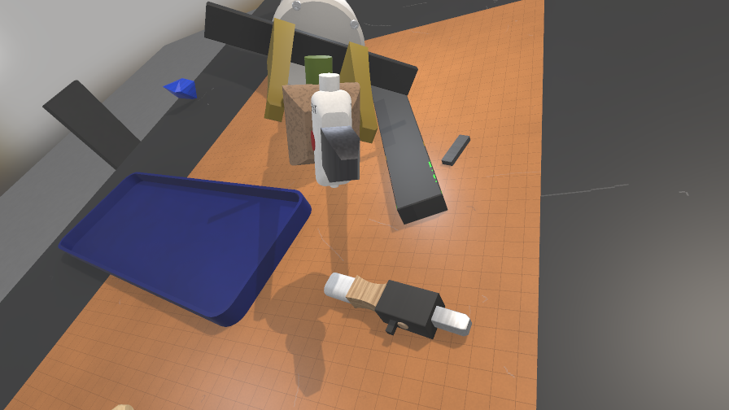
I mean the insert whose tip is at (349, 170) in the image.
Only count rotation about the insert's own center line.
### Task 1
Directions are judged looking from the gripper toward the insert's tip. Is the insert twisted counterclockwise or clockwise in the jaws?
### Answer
Clockwise

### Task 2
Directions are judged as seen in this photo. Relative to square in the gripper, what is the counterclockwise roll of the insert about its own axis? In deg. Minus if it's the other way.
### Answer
16
